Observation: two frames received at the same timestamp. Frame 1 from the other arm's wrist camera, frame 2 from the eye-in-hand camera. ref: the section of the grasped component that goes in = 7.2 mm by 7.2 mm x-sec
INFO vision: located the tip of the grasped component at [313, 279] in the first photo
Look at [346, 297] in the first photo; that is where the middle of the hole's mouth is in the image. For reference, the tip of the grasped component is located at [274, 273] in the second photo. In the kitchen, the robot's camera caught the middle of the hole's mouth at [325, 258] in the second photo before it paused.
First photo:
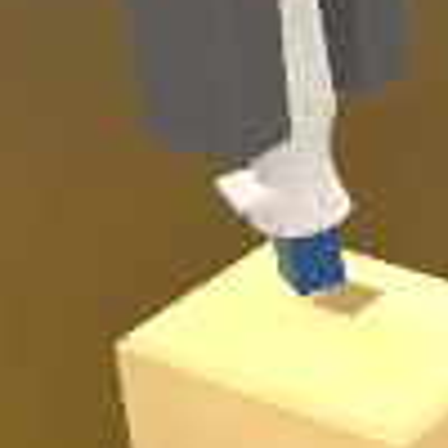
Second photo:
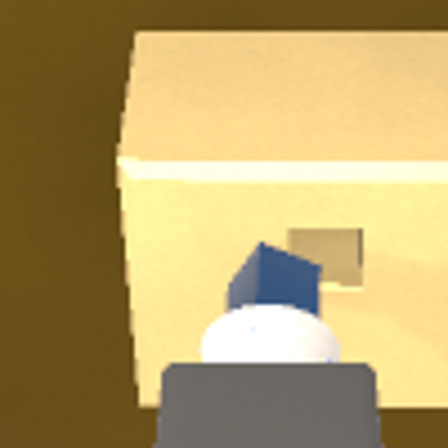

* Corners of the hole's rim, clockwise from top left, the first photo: [307, 302], [342, 277], [386, 291], [351, 317]

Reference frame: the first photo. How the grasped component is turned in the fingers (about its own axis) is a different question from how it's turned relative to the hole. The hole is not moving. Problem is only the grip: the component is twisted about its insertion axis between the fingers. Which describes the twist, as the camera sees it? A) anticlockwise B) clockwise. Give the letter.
B

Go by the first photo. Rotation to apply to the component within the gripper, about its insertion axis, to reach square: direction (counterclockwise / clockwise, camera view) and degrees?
counterclockwise, 28.0°
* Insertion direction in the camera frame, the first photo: [0.02, 0.87, 0.49]

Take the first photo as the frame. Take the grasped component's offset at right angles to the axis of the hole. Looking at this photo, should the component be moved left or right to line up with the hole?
It should be moved right.

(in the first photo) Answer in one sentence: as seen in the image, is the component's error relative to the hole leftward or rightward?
Its error is leftward.
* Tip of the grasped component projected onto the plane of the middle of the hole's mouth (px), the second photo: [274, 263]
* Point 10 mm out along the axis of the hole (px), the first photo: [340, 233]

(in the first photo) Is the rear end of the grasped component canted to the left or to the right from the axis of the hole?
Left

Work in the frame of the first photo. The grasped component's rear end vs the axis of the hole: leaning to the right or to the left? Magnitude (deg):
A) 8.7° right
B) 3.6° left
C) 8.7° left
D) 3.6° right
B
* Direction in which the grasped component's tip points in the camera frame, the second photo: [0.04, -0.72, 0.69]
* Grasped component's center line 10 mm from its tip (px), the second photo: [270, 345]
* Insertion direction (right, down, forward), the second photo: [0.01, -0.68, 0.73]

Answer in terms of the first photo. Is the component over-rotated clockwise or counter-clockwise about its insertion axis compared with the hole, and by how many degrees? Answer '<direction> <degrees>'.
clockwise 27.9
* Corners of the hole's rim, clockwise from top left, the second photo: [288, 229], [364, 230], [360, 286], [287, 286]
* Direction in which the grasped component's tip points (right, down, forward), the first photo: [0.08, 0.85, 0.52]
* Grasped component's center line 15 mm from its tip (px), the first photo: [296, 185]

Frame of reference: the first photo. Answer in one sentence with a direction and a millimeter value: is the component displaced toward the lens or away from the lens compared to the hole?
It is displaced 3 mm away from the lens.

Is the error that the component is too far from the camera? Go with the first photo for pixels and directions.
Yes
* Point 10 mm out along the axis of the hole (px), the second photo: [327, 324]
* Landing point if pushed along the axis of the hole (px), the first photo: [314, 289]

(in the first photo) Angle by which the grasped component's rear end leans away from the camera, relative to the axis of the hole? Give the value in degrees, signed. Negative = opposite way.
-1.5
